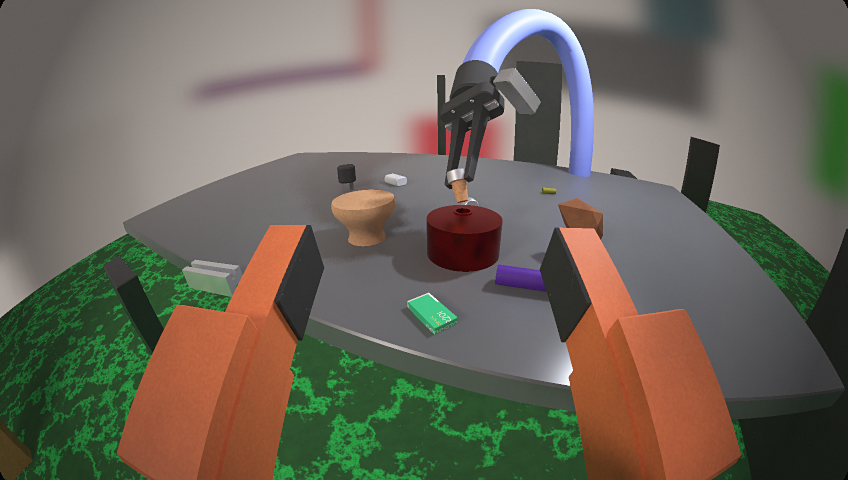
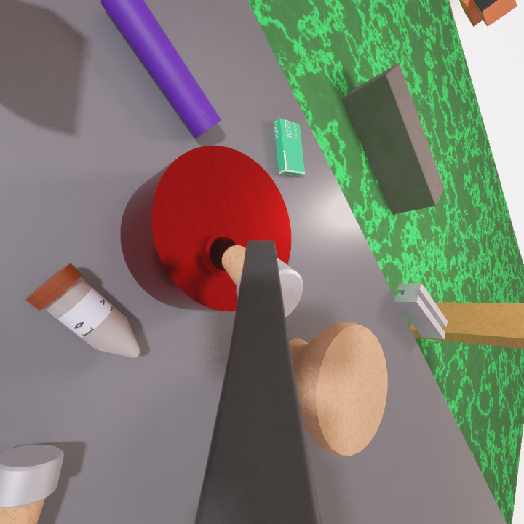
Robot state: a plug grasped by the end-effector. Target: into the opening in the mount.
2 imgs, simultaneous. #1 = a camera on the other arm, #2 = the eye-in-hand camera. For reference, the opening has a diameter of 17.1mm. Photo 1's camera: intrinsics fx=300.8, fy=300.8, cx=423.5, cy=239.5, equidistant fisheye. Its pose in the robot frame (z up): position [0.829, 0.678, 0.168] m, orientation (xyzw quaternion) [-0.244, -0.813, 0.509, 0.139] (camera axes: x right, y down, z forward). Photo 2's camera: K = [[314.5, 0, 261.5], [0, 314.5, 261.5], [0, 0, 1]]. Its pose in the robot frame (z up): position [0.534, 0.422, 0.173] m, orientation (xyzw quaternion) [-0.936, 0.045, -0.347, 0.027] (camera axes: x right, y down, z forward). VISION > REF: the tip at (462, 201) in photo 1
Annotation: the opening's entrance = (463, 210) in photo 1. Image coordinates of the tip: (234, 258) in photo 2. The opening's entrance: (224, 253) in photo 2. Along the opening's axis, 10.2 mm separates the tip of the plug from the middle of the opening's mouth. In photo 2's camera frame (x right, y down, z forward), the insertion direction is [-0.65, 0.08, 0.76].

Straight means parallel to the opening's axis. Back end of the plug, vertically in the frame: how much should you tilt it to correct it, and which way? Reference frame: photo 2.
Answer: 28.8°, up

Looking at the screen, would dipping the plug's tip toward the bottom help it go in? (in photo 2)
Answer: Yes

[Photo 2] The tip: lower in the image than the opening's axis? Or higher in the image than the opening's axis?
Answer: Lower

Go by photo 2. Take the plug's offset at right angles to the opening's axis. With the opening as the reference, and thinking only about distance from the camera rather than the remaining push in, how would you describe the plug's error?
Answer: Closer to the camera than the target

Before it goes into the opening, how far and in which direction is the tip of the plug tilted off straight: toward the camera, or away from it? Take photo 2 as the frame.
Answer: 9.9° away from the camera

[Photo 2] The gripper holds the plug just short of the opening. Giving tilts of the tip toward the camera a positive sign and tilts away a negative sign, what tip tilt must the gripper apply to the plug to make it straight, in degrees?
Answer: +9.9°
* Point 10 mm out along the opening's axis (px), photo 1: (463, 202)
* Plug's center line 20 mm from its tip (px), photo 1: (459, 184)
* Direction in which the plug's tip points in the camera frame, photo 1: [0.19, 0.98, -0.04]
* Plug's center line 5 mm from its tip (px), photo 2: (239, 262)
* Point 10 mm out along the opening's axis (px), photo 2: (236, 251)
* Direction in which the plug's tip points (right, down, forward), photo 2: [-0.53, -0.43, 0.73]
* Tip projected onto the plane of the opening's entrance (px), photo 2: (222, 260)
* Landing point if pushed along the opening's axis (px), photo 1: (462, 209)
